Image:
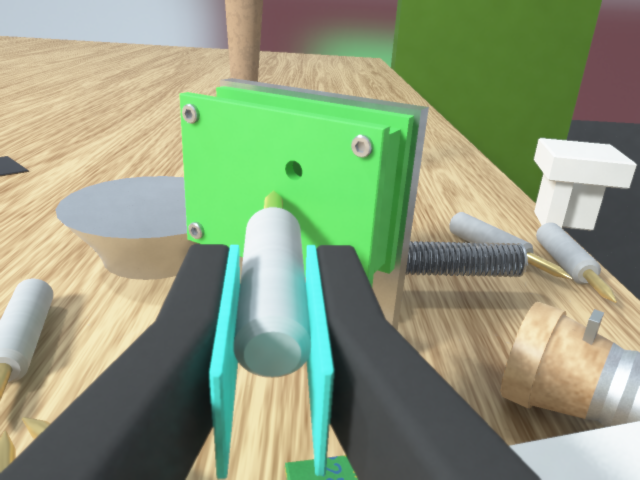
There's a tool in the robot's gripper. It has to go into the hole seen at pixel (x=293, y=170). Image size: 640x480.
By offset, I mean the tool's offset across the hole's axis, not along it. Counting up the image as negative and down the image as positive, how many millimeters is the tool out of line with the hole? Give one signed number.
+3.3 mm
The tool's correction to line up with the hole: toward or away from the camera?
Toward
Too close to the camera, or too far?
Too far.
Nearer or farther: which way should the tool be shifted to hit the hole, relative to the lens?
Nearer
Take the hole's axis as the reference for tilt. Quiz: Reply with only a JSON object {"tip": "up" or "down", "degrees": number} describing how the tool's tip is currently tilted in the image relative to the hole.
{"tip": "up", "degrees": 18.9}
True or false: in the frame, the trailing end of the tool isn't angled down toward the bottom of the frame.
False
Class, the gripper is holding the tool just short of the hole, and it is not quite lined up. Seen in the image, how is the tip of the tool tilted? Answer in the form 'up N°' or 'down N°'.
up 18.9°
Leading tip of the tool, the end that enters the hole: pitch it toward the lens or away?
Toward the lens
